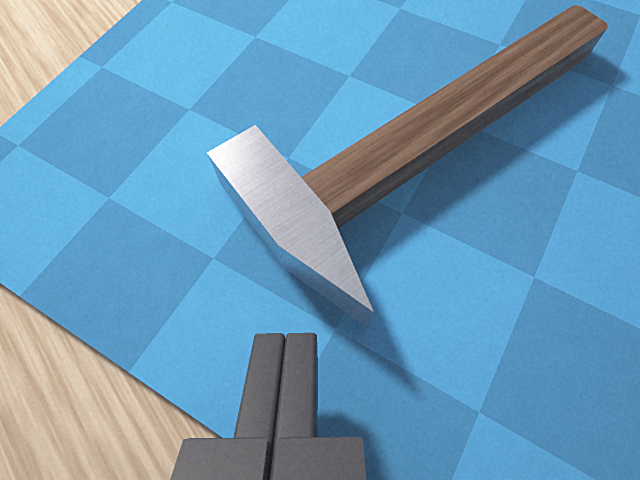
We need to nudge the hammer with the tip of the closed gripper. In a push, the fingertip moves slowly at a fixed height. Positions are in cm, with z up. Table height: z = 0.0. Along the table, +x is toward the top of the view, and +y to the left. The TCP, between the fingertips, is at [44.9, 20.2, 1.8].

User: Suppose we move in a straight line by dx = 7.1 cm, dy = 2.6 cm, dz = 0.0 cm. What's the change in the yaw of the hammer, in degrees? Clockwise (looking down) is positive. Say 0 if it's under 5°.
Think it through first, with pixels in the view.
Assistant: The push goes from [287, 352] to [227, 168].
In the view, it goes mostly up.
The center of mass is at [306, 201]. Projected to the push's height, it's at [306, 192].
The push's line passes left of the center of mass.
Pushing up, left of the center of mass, turns it clockwise.
Answer: 8

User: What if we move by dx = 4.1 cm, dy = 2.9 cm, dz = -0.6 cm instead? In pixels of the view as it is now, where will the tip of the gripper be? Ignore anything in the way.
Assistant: [215, 246]

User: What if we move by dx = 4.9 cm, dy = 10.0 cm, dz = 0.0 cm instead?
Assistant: [23, 221]

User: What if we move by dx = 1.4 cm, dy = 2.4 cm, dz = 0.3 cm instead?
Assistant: [213, 309]

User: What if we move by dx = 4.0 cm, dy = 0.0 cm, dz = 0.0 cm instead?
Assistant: [290, 240]
